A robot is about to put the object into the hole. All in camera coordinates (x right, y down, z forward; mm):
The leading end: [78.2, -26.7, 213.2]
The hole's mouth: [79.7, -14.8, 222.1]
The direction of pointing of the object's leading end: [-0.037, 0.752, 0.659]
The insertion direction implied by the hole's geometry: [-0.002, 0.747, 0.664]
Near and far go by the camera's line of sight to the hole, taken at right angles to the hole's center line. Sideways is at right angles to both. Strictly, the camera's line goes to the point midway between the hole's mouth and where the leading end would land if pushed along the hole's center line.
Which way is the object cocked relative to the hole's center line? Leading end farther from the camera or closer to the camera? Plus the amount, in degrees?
closer, 1 degree

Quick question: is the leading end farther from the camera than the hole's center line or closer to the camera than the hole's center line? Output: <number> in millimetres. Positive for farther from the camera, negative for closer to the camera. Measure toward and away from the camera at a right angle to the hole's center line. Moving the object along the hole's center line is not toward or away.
+0.5

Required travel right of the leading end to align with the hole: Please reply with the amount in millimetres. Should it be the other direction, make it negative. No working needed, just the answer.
+1.9

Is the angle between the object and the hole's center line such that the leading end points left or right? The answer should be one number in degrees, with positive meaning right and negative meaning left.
-2
